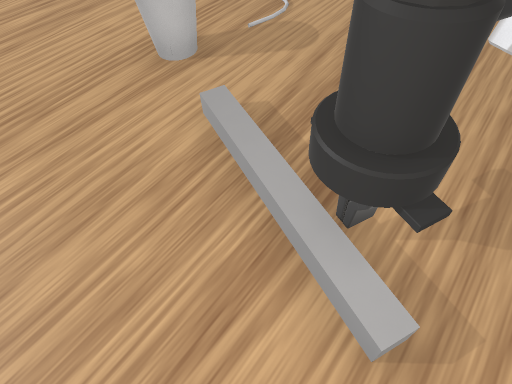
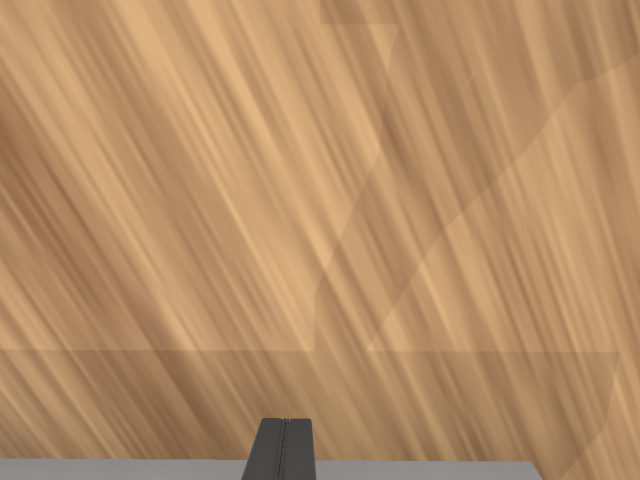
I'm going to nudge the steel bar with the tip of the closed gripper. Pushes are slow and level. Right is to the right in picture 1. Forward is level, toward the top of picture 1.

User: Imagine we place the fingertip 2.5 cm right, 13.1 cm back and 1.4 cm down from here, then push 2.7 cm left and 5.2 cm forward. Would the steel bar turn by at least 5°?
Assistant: No.
